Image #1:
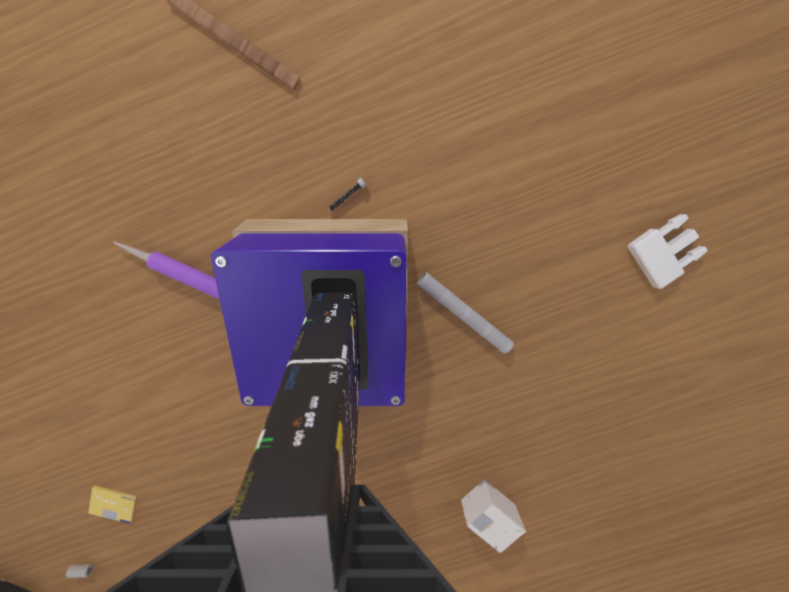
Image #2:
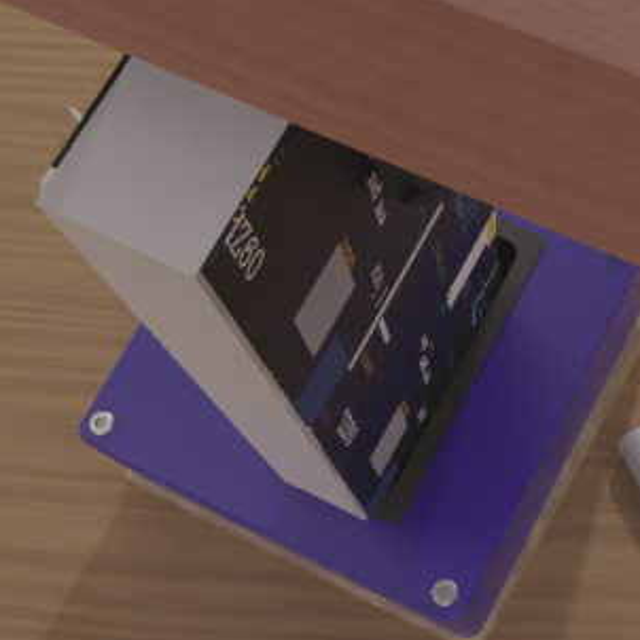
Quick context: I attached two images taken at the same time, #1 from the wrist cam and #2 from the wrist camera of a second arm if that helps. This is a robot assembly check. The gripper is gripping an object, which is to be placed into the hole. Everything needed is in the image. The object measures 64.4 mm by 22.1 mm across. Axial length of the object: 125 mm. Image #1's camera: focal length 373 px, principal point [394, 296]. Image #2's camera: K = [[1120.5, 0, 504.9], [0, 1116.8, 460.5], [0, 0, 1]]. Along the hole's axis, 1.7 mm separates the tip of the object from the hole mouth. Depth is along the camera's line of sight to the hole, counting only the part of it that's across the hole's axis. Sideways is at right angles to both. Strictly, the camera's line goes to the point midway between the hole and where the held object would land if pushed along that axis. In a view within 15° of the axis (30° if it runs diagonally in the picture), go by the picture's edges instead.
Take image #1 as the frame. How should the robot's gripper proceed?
Tilt the object's back end 3 deg to the left and 3 deg away from the viewer, pivoting on its tip. Move the object 2.0 mm to the left and 6.6 mm toward the viewer. Then push it straight in.
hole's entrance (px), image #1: [337, 334]
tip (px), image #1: [337, 346]
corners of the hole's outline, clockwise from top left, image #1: [310, 278], [355, 278], [360, 383], [320, 383]
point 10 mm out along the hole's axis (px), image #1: [334, 344]
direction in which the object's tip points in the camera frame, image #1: [-0.06, -0.38, 0.92]
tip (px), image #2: [394, 373]
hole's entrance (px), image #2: [410, 349]
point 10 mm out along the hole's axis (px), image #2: [402, 332]
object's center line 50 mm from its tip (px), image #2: [361, 279]
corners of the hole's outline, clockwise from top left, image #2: [432, 207], [522, 245], [387, 500], [294, 455]
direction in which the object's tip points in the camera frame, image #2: [0.02, 0.26, 0.97]
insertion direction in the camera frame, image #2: [0.09, 0.26, 0.96]
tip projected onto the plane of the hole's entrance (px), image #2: [396, 375]
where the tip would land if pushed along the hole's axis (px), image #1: [337, 345]
